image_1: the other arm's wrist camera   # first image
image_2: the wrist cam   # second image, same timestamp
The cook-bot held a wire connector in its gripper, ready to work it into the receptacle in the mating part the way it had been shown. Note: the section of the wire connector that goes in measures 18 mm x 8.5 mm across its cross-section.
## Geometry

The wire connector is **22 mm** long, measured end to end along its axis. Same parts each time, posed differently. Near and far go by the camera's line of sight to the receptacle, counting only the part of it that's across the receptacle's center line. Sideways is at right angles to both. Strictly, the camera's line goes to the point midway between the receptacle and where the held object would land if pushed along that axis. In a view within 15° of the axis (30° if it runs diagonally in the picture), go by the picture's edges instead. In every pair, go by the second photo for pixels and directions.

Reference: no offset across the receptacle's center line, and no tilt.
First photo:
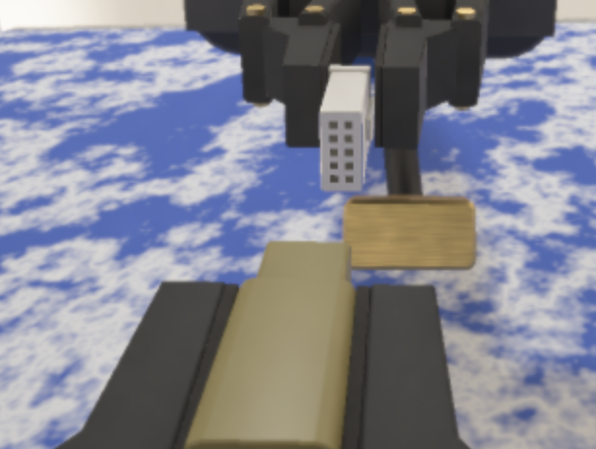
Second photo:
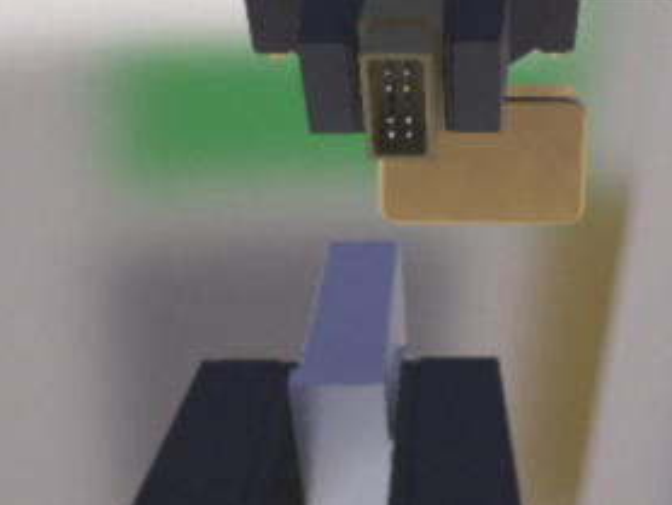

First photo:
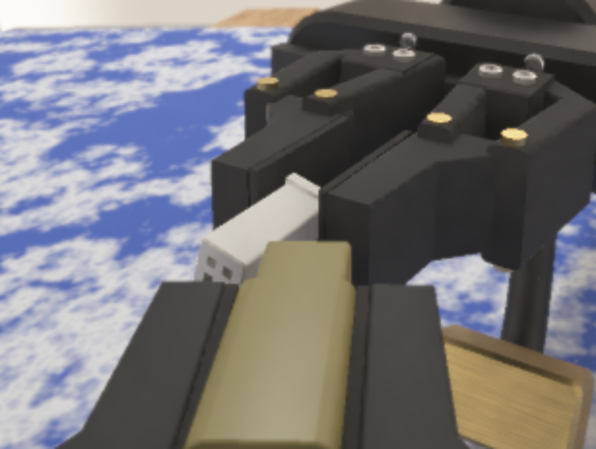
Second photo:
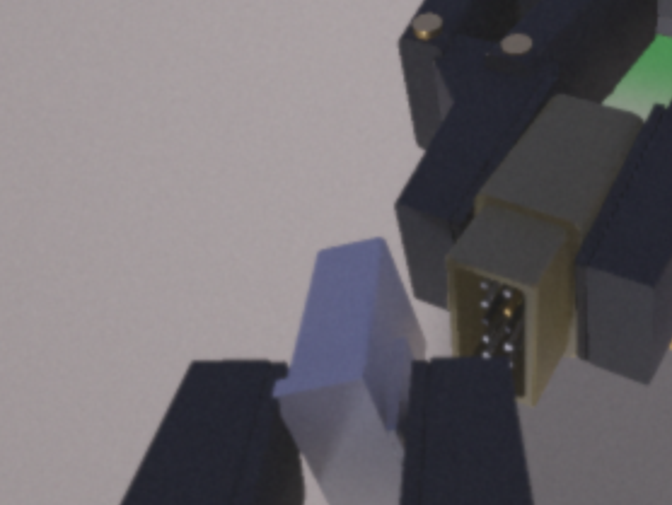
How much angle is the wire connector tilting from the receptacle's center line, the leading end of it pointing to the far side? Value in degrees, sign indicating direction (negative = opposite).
17
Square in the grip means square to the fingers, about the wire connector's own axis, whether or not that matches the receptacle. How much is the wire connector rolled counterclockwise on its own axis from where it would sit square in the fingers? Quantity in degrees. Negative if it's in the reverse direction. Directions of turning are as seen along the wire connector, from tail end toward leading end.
15
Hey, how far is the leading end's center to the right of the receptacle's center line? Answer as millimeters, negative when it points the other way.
-13.9
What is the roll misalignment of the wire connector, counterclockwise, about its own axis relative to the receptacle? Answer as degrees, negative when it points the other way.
15
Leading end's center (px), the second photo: (373,298)
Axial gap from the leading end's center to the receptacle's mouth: 2.3 mm

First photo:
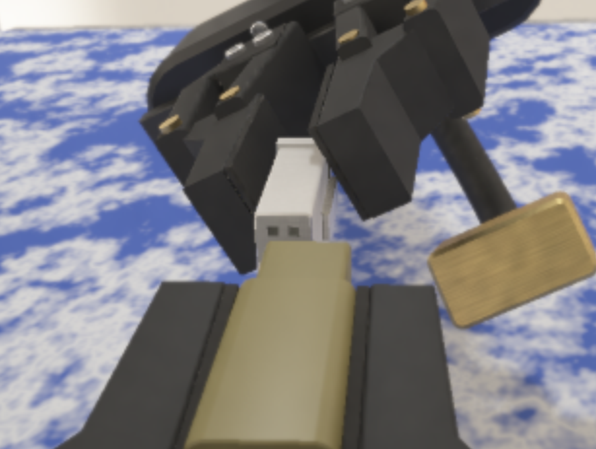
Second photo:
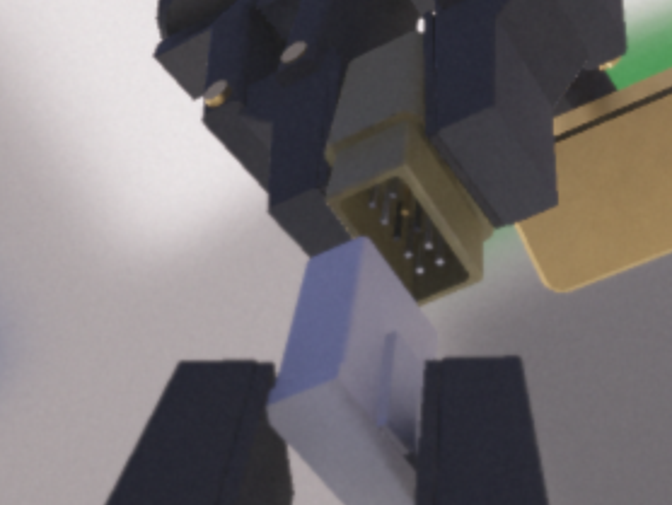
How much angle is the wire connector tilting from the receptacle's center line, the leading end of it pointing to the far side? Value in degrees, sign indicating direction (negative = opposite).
0
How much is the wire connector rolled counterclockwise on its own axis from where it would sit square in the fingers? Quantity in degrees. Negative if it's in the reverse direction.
27
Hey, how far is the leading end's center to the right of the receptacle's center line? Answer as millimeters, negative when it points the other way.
-3.0
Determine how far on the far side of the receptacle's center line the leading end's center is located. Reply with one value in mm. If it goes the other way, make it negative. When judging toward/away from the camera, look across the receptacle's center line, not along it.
3.9
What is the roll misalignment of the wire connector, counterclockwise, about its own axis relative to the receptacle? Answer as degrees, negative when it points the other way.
0
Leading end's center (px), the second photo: (374,298)
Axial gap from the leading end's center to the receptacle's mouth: 6.5 mm
